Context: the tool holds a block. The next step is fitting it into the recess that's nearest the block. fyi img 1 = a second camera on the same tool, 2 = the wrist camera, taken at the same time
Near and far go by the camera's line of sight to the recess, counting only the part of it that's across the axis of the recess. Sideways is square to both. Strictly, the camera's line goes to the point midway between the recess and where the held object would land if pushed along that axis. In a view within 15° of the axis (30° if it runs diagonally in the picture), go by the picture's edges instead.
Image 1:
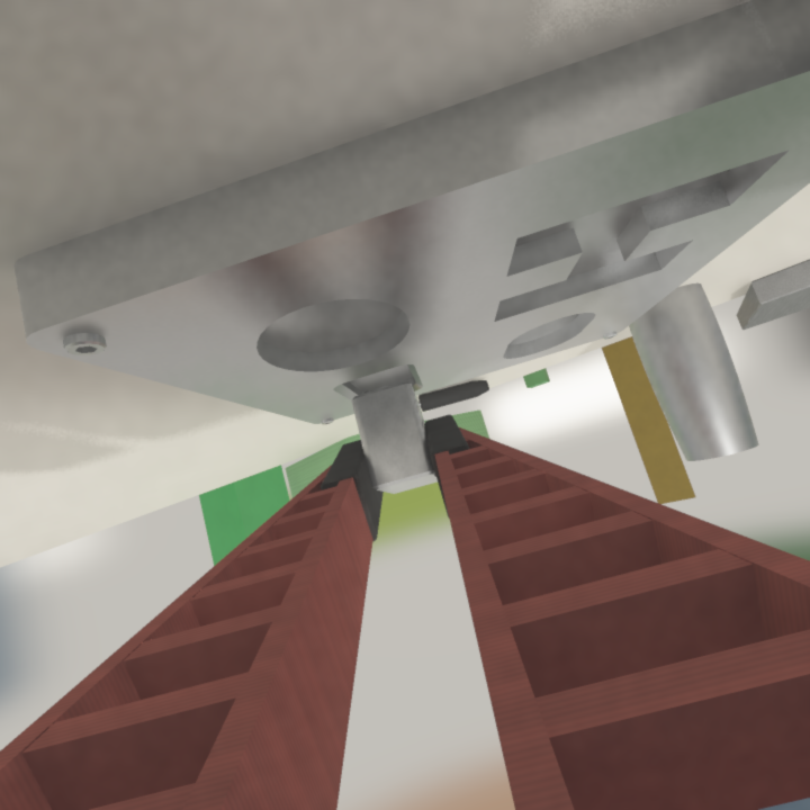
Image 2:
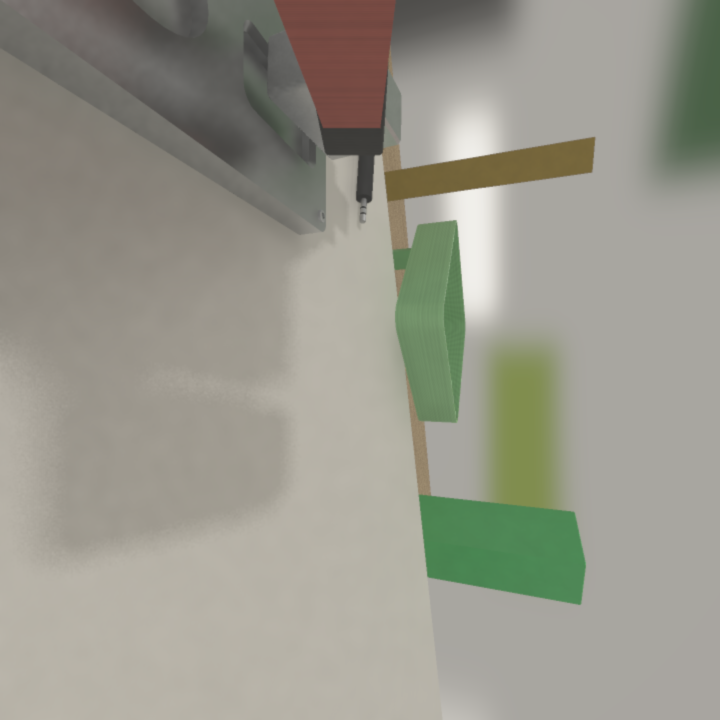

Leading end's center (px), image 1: [389, 403]
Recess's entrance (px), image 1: [383, 388]
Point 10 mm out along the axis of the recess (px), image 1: [392, 417]
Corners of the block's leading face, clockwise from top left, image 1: [352, 396], [407, 381], [418, 408], [375, 421]
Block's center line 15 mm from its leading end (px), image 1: [401, 447]
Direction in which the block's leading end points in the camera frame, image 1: [-0.26, -0.94, 0.24]
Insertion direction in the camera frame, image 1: [-0.28, -0.95, 0.14]
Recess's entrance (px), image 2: [285, 105]
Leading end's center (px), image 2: [303, 106]
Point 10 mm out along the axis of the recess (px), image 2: [313, 98]
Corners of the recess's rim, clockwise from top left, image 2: [247, 23], [313, 111], [313, 165], [247, 96]
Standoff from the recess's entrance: 0.0049 m
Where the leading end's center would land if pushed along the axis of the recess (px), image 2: [290, 110]
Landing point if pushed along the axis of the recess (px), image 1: [385, 389]
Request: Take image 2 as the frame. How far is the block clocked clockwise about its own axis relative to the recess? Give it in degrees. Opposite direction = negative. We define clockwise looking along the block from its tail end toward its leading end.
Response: +1
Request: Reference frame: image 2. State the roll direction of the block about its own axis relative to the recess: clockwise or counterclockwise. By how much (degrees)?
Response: 1 deg clockwise
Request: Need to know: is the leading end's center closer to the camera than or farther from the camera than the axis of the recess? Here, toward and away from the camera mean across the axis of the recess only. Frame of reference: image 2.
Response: Farther
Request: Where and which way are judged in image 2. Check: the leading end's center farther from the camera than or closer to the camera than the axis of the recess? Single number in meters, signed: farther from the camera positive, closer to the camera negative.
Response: +0.0024
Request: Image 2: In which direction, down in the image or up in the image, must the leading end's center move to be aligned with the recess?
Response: Up
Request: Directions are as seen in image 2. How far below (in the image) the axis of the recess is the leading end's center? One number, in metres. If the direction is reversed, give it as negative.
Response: +0.0016
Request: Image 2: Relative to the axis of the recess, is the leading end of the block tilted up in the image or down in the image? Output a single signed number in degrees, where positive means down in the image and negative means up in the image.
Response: +3
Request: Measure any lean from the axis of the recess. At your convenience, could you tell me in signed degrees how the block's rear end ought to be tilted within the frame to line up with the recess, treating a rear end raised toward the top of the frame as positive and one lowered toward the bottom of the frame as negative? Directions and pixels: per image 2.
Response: -3°
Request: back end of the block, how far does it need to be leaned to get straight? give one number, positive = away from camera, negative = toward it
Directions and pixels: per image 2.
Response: +5°
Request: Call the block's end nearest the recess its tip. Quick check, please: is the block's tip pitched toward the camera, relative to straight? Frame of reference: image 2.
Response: No
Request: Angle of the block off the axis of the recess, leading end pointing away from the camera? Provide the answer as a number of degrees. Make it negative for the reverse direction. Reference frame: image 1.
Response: +5
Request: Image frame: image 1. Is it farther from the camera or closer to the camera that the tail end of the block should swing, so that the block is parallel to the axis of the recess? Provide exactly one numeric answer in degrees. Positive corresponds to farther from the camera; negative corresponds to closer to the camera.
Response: +5
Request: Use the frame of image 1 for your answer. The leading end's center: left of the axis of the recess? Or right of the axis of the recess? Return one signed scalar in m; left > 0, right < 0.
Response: -0.0004
